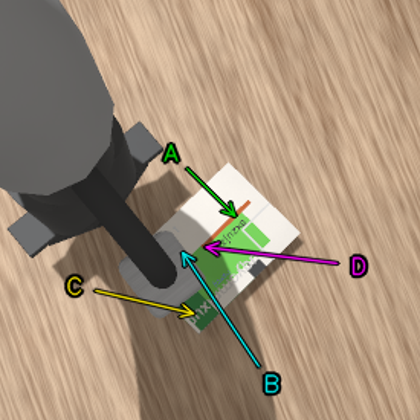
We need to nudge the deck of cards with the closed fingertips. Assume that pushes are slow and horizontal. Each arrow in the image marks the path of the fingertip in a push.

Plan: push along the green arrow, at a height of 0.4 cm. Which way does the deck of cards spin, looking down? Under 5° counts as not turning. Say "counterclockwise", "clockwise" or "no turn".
clockwise
